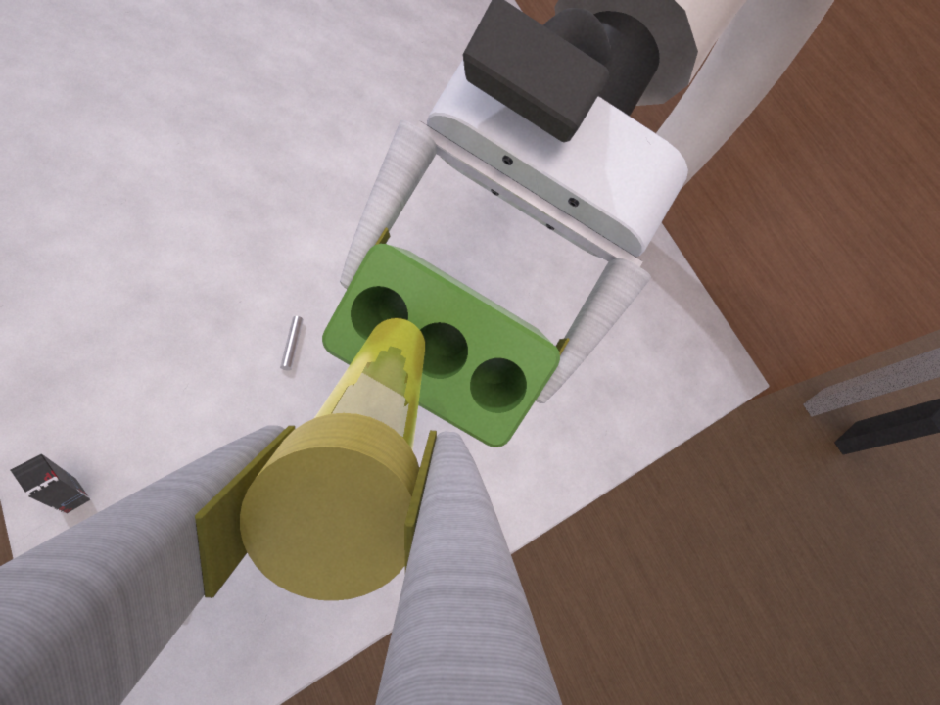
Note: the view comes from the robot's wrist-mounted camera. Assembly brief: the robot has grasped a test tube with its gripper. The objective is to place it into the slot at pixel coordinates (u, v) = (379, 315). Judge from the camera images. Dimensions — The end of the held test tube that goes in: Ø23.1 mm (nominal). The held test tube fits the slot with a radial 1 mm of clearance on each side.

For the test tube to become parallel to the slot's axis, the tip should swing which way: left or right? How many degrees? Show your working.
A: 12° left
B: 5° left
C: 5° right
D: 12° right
Tip at (397, 345)
50 mm back along its center line: (383, 382)
If it were straight, that would be at (368, 371)
The difference has a component of 13.9 px right
At about 3.22 px/mm, that's 13.9 / 3.22 = 4.3 mm
Its tail end leans asin(4.3 / 50) = 5° that way, so its tip points left
Answer: C
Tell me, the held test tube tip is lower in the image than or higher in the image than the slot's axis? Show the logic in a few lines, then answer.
Tip at (397, 345), slot at (379, 315)
Gap along the axis ≈ 11.2 mm
Pushed straight in, it lands at (401, 341)
Its miss has a component of 26.1 px down in the image
Scale that way ≈ 2.29 px/mm
Offset = 26.1 / 2.29 = 11.4 mm
Answer: lower
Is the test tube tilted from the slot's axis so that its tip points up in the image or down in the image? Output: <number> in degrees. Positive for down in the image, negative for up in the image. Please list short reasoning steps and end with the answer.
Tip at (397, 345)
50 mm back along its center line: (383, 382)
If it were straight, that would be at (368, 371)
The difference has a component of 12.0 px down in the image
At about 3.16 px/mm, that's 12.0 / 3.16 = 3.8 mm
Its tail end leans asin(3.8 / 50) = 4° that way, so its tip points up in the image
Answer: -4
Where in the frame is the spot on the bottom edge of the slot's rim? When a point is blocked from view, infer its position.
(380, 343)
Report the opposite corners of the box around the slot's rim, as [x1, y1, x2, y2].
[350, 286, 408, 343]
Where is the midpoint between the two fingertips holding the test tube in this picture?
(363, 457)
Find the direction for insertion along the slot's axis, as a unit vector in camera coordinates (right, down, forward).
[0.02, -0.17, 0.98]
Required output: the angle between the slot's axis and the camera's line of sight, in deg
13°
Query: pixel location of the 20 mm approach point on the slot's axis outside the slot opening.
(368, 320)
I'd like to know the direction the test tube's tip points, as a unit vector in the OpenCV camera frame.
[-0.06, -0.25, 0.97]
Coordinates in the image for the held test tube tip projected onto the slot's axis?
(373, 317)
